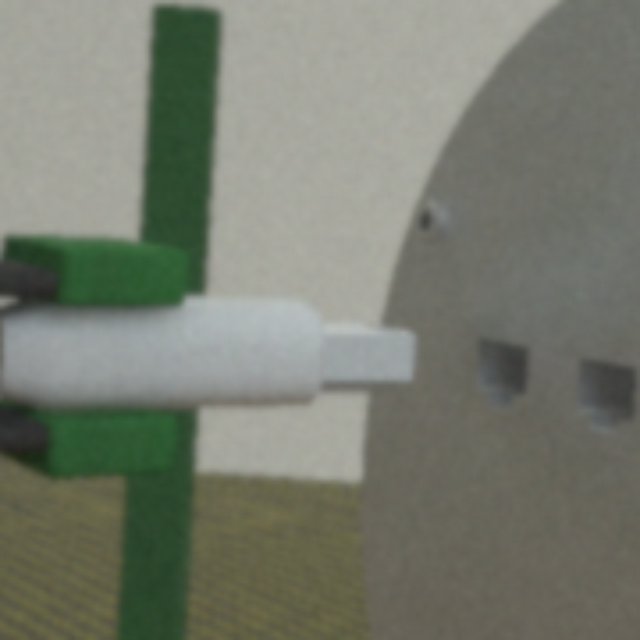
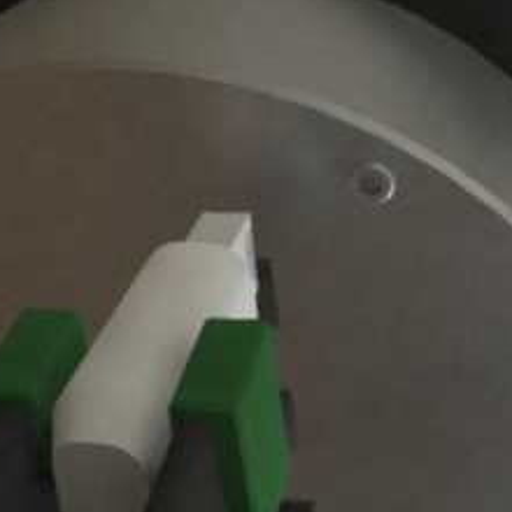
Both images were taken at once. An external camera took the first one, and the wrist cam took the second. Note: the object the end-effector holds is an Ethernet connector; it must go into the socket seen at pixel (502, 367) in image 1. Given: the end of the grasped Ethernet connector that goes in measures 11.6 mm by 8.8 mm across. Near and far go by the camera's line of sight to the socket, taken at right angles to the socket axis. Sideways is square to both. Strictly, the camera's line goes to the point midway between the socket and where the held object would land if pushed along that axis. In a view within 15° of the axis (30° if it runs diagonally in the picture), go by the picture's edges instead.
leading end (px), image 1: [396, 351]
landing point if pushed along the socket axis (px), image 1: [451, 351]
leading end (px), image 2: [230, 250]
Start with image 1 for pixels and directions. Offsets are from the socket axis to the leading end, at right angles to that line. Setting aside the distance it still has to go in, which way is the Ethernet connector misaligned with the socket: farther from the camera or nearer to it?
Farther
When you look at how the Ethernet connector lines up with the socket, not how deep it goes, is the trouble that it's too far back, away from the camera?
Yes
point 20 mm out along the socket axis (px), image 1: [381, 369]
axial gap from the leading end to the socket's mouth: 9.5 mm
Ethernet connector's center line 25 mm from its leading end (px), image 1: [230, 352]
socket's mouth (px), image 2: [251, 293]
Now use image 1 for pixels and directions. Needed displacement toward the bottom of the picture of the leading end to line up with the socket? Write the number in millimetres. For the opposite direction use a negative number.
2.5
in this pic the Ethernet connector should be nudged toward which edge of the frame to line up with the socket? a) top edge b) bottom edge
b
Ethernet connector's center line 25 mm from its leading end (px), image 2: [182, 340]
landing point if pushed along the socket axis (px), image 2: [245, 216]
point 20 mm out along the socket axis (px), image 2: [221, 373]
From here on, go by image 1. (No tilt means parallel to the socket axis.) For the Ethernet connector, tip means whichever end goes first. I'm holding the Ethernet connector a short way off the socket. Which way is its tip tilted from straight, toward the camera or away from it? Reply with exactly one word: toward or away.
toward
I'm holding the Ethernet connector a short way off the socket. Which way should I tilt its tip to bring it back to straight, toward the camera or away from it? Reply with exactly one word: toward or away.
away
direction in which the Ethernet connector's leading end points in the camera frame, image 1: [0.77, 0.03, 0.63]
